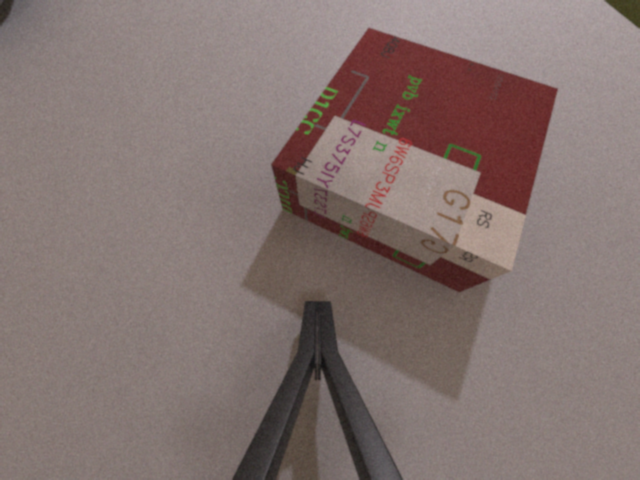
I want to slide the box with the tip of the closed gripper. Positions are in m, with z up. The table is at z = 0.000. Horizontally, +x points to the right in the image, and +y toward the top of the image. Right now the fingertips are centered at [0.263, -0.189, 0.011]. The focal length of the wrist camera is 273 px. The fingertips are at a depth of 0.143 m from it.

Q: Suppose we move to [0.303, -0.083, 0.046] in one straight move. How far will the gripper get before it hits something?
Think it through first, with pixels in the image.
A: Path of the gripper's tip: [317, 308] to [391, 103]
Height above the table: 0.011 m to 0.046 m
After 0.045 m, a finger hits the box at [359, 220].
Answer: About 0.045 m

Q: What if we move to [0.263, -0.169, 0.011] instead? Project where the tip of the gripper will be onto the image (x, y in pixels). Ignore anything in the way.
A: [317, 272]

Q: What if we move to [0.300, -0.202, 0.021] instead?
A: [396, 334]

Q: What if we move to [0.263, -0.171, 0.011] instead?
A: [318, 275]

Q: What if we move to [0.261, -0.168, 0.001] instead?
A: [314, 275]
